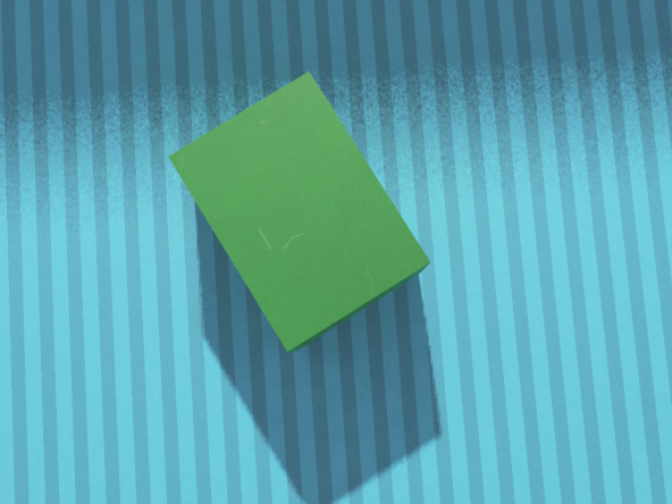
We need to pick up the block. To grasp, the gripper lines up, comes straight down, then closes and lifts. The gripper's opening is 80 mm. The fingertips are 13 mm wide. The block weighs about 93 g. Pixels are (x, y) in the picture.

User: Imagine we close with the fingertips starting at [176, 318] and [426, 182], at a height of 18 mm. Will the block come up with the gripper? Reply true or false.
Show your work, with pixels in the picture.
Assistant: Way in: clear.
The fingers overlap it by 22 mm from their tips.
Width at the pads: 43 mm
Once gripped, the pads press on it head-on.
Weight: about 93 g
Center of mass: [302, 219], 7 mm horizontally from the middle of where it's gripped
The pads can hold that.
Answer: true
